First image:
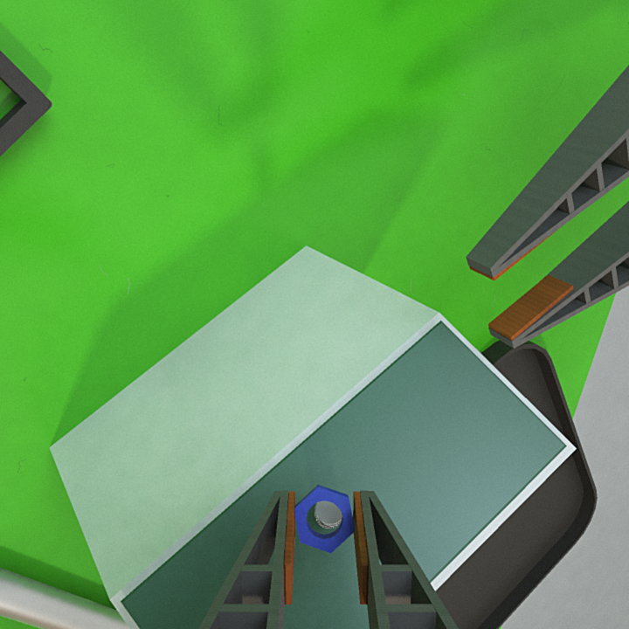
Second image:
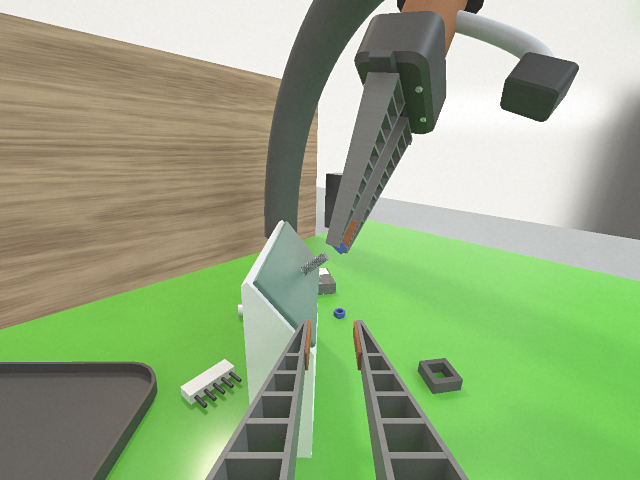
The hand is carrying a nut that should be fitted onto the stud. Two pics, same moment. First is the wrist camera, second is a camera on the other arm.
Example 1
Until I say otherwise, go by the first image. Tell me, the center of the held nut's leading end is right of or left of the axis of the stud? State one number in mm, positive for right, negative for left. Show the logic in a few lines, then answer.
Leading end at [324, 515], stud at [330, 508]
Gap along the axis ≈ 8.2 mm
Pushed straight on, it lands at [323, 517]
Its miss has a component of 6.7 px left
Scale that way ≈ 4.01 px/mm
Offset = 6.7 / 4.01 = 1.7 mm
=> -1.7
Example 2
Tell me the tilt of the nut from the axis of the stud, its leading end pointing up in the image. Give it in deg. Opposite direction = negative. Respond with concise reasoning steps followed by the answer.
Leading end at [324, 515]
10 mm back along its center line: [324, 521]
If it were straight, that would be at [325, 513]
The difference has a component of 8.6 px down in the image
At about 4.7 px/mm, that's 8.6 / 4.7 = 1.8 mm
Its tail end leans asin(1.8 / 10) = 10° that way, so its leading end points up in the image
=> 10
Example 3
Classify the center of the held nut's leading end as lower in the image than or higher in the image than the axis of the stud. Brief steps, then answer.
Leading end at [324, 515], stud at [330, 508]
Gap along the axis ≈ 8.2 mm
Pushed straight on, it lands at [323, 517]
Its miss has a component of 9.1 px down in the image
Scale that way ≈ 4.18 px/mm
Offset = 9.1 / 4.18 = 2.2 mm
=> Lower
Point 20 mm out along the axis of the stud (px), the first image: [332, 502]
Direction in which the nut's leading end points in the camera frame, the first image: [0.01, 0.17, 0.99]
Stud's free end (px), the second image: [326, 255]
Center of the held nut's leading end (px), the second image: [334, 247]
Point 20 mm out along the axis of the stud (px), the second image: [348, 240]
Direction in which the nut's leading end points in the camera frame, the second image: [-0.71, 0.69, 0.10]
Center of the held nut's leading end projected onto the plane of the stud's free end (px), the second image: [325, 253]
